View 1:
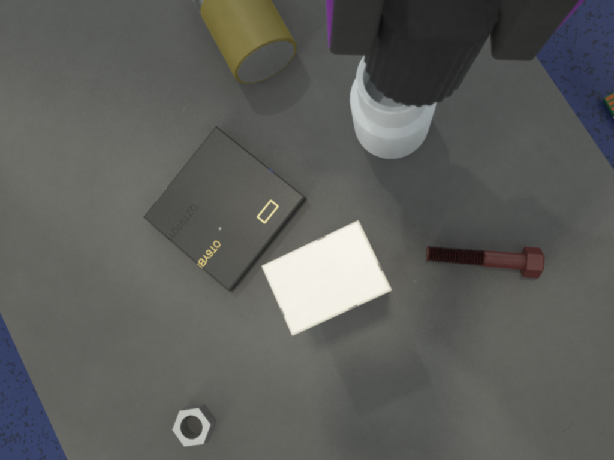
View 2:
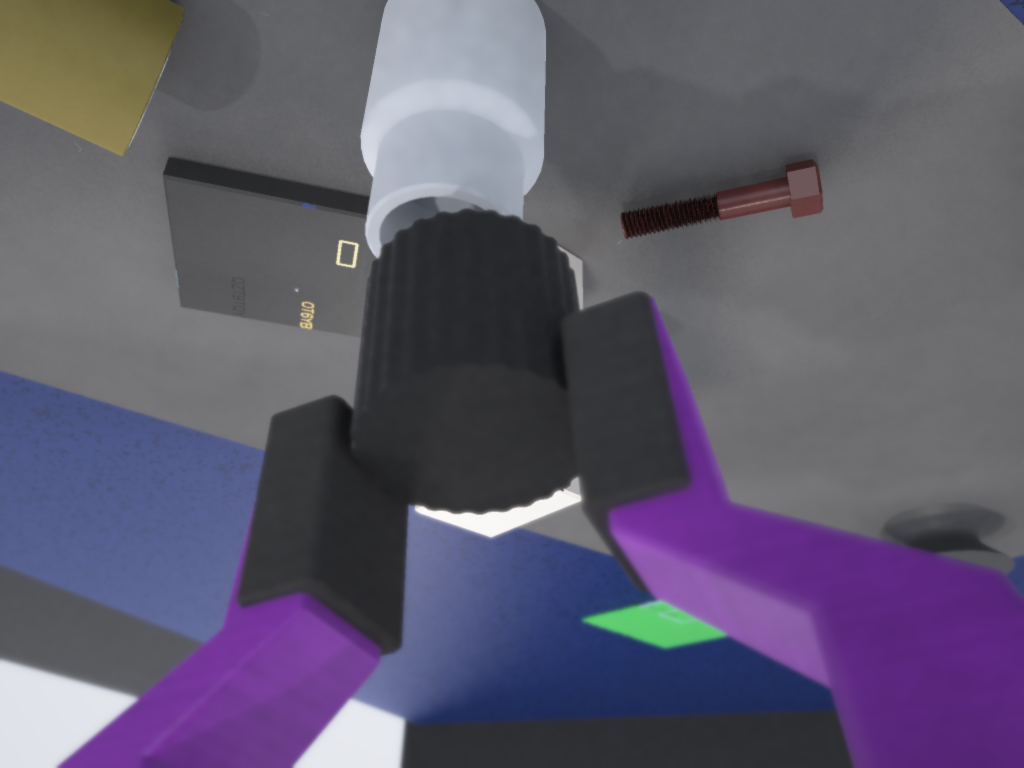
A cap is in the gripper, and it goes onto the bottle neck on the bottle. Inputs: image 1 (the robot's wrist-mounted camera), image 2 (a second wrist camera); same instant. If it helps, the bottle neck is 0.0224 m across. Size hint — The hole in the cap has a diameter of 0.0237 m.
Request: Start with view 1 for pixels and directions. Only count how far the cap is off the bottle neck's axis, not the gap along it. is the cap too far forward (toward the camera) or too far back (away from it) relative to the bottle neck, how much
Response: too far back, 1 mm
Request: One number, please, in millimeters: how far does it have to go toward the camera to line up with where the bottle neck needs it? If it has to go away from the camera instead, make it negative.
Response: +1 mm
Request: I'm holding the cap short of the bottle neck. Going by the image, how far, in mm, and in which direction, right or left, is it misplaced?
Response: 5 mm, right
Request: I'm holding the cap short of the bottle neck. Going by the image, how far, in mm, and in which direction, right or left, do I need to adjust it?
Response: 5 mm, left
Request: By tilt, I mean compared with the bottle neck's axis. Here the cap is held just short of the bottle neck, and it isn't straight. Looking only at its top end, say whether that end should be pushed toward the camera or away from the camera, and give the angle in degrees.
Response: Toward the camera, 8°
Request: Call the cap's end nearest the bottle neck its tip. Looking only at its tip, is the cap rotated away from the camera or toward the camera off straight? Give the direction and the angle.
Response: Toward the camera, 8°
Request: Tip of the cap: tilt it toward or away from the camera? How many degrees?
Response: Away, 8°
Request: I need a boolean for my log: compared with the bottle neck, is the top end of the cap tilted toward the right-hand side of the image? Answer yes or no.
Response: yes
